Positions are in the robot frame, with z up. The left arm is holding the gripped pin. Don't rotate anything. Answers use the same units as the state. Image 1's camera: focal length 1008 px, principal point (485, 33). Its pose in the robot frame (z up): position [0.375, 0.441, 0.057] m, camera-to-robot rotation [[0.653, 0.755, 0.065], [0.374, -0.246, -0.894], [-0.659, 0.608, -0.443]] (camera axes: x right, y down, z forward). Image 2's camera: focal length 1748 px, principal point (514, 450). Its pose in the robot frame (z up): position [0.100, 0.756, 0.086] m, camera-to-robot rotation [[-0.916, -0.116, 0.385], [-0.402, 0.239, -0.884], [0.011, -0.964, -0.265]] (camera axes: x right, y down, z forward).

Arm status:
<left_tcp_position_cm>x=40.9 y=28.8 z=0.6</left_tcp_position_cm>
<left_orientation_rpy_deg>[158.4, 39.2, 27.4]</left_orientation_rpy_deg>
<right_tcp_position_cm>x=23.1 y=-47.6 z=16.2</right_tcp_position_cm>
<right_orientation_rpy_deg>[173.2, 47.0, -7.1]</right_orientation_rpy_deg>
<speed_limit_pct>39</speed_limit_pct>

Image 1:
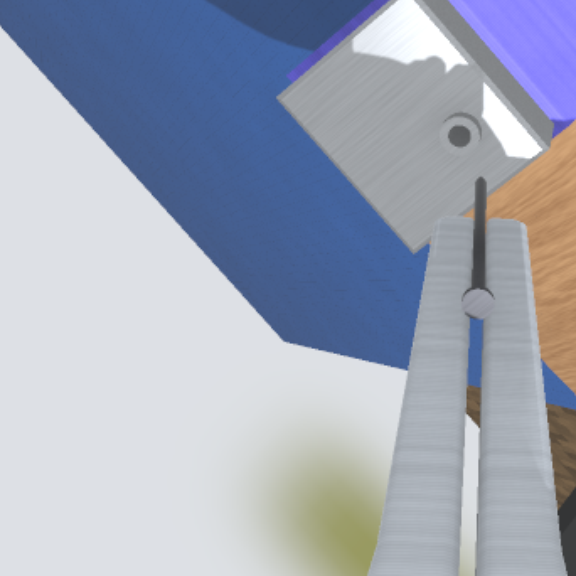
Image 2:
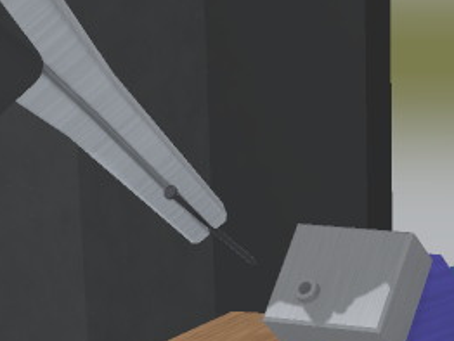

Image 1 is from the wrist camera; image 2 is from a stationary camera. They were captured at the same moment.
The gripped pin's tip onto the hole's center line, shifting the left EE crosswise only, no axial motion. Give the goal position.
x=40.4 y=28.5 z=1.0
